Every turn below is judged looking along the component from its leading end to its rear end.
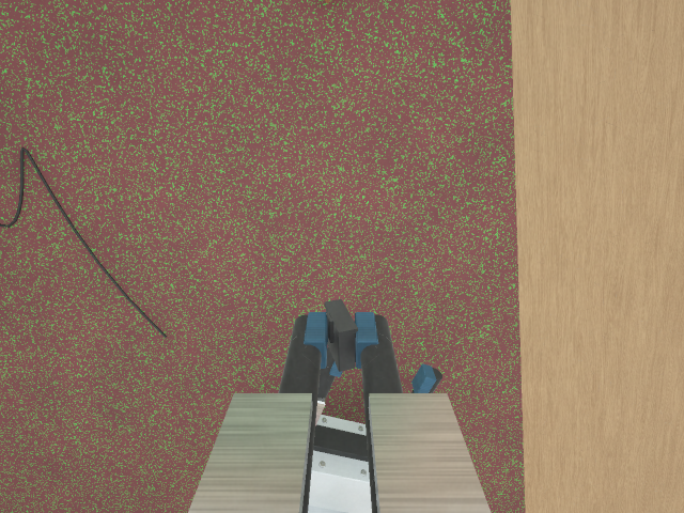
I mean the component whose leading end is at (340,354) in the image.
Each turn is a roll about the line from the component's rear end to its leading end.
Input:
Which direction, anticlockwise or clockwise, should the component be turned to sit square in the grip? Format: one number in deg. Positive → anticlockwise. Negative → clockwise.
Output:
18
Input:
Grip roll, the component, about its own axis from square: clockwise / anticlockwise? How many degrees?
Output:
18° clockwise
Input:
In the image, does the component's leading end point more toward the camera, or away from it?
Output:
away
